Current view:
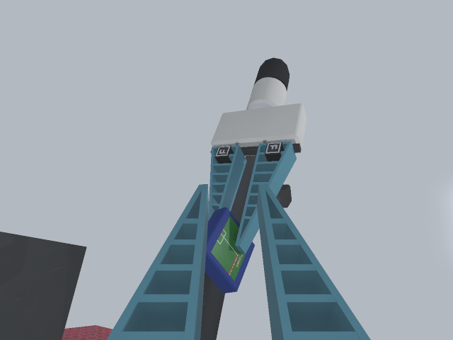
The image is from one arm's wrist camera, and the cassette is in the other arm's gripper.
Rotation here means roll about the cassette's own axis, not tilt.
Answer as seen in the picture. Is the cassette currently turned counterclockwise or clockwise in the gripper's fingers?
Counterclockwise
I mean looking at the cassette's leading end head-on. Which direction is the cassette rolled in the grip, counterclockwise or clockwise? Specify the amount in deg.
Counterclockwise, 20°
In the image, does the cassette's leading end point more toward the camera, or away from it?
Toward
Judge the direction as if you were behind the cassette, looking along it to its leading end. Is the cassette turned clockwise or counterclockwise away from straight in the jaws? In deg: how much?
Clockwise, 20°
